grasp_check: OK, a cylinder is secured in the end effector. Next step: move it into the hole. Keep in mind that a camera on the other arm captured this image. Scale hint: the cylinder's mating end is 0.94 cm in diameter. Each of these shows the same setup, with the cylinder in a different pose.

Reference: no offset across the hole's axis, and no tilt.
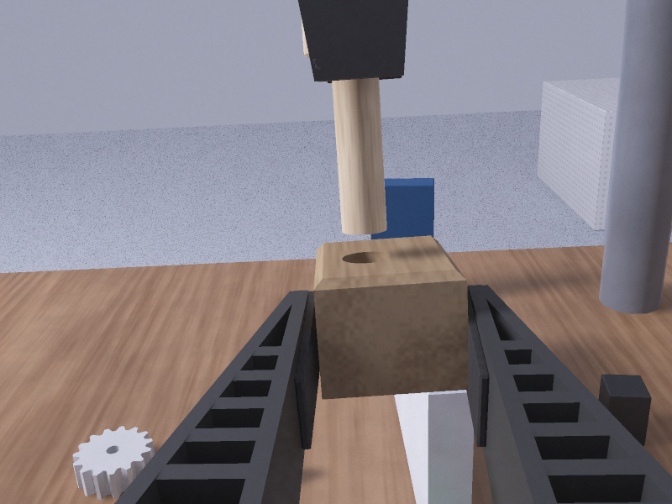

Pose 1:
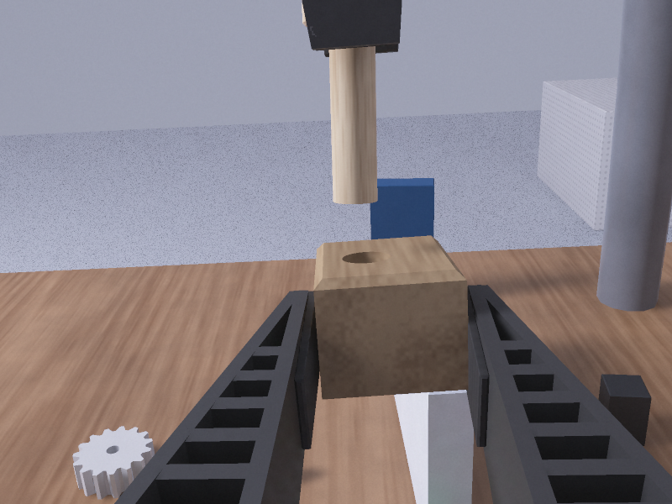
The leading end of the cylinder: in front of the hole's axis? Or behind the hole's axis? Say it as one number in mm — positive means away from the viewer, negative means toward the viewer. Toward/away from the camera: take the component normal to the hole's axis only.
2.9
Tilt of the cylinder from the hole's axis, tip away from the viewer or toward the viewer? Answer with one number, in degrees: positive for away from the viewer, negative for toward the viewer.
0
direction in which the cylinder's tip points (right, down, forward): [0.03, 0.98, 0.22]

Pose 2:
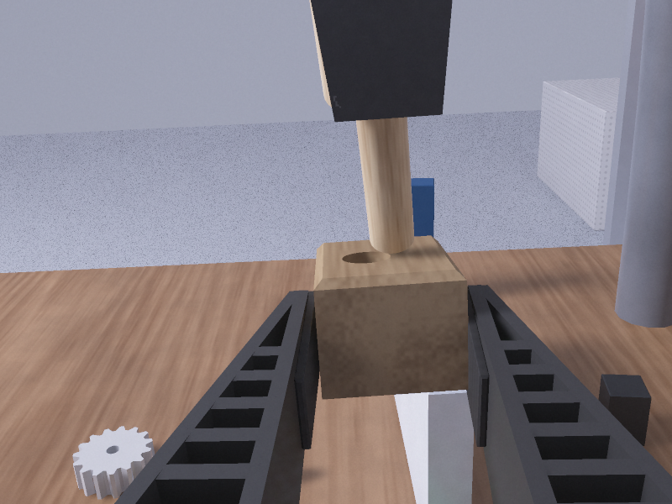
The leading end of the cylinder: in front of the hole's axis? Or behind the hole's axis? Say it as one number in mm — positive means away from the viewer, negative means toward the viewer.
1.9
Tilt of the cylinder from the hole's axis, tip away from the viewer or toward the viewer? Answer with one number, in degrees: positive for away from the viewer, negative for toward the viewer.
30
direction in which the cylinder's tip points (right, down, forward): [0.12, 0.73, 0.68]

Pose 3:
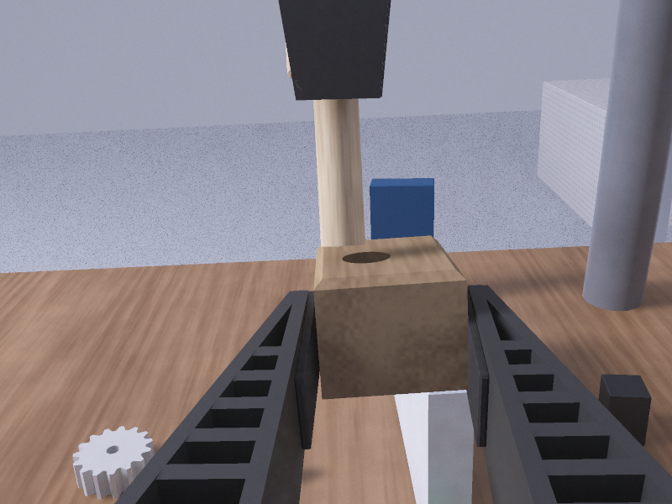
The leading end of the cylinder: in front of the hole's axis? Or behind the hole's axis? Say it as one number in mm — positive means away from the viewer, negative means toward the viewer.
0.2
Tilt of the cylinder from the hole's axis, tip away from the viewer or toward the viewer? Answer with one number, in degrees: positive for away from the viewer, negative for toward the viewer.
-10
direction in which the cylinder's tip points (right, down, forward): [0.05, 1.00, 0.05]

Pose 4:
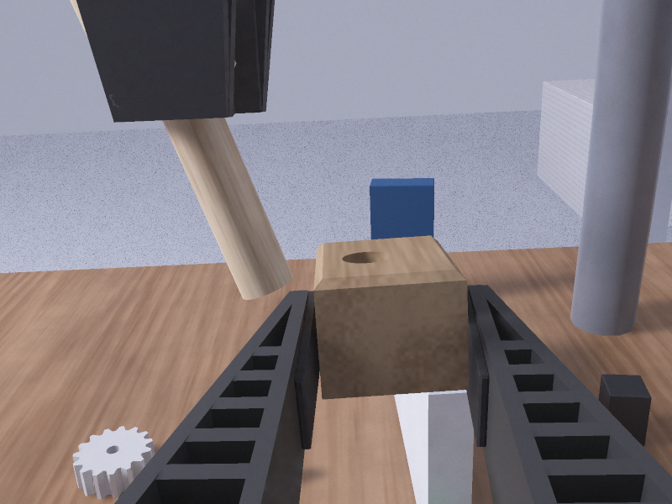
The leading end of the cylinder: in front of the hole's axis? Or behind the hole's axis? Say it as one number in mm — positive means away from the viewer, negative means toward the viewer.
-26.6
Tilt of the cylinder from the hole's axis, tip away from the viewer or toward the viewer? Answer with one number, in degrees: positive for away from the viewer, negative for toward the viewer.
1
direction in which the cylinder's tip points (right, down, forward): [0.37, 0.90, 0.24]

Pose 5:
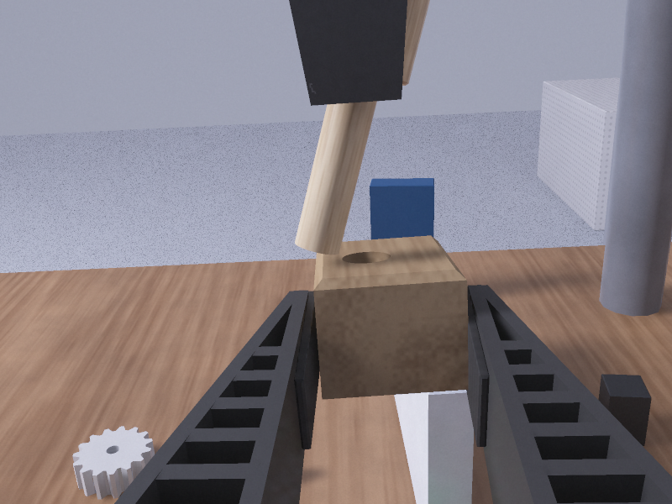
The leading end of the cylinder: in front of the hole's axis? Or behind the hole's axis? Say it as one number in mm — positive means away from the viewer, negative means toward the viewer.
-3.2
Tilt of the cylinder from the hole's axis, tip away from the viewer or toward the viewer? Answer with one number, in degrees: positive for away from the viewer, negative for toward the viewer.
0
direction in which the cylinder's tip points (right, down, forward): [-0.24, 0.95, 0.21]

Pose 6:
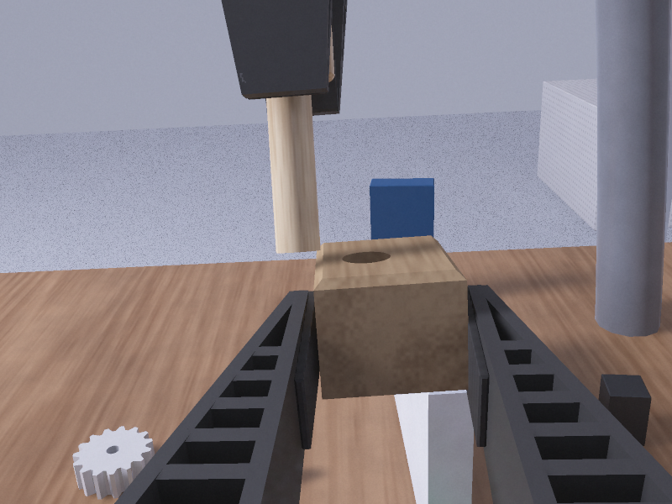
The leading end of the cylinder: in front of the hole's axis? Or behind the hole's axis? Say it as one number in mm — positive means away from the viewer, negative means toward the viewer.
0.5
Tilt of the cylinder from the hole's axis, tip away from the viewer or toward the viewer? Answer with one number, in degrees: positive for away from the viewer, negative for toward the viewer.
-10
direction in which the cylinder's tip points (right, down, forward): [0.06, 1.00, 0.04]

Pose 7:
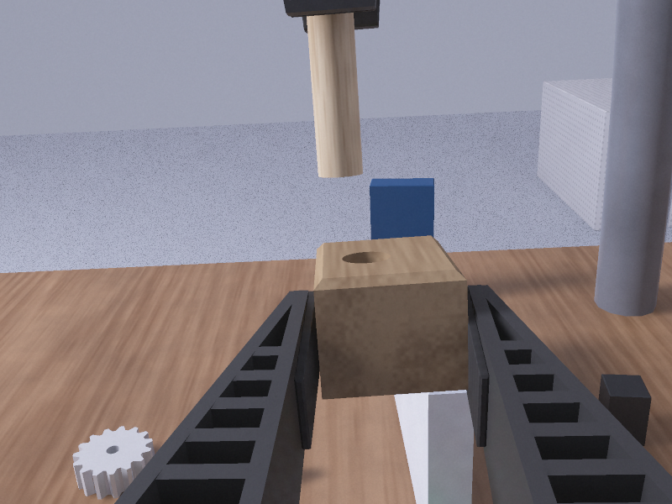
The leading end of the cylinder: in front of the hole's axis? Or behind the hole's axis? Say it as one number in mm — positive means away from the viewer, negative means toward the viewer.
2.9
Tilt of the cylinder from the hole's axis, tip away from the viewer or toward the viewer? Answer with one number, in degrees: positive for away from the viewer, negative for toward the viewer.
0
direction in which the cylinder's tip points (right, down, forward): [0.07, 0.97, 0.22]
